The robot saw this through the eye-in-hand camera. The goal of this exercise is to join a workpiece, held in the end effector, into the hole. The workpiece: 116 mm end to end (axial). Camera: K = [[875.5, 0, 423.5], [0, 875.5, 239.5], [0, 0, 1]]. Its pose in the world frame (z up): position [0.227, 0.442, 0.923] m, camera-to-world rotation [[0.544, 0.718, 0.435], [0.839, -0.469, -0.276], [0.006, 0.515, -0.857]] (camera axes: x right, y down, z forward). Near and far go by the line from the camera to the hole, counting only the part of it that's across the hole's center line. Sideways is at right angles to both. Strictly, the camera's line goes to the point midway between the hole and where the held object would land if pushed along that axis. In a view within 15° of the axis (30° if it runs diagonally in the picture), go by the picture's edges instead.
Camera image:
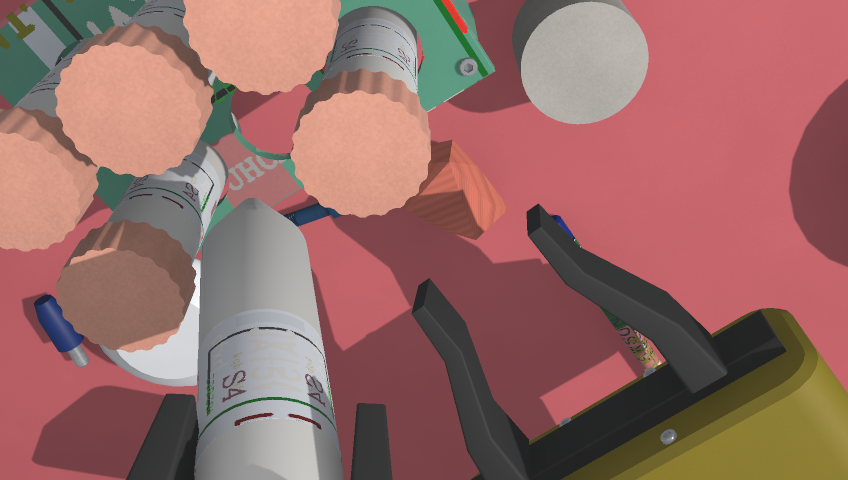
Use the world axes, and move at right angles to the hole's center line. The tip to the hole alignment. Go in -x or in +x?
-x

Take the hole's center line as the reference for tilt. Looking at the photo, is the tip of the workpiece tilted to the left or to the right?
To the left.

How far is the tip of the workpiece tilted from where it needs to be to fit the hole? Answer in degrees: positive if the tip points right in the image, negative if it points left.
-10.7°

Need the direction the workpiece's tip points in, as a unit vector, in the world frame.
[-0.13, -0.14, -0.98]

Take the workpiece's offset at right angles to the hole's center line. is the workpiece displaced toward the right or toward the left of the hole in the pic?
toward the right

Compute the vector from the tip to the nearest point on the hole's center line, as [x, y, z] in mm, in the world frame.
[-4.4, 3.1, 0.0]

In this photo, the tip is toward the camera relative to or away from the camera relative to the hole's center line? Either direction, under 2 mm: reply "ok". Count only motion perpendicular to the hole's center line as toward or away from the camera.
away

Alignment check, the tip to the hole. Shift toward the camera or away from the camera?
toward
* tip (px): [251, 208]
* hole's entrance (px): [275, 117]
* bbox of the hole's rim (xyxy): [228, 72, 322, 159]
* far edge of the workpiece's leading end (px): [248, 218]
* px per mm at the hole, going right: 3.6
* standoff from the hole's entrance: 43.6 mm
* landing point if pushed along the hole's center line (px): [276, 134]
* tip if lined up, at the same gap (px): [250, 188]
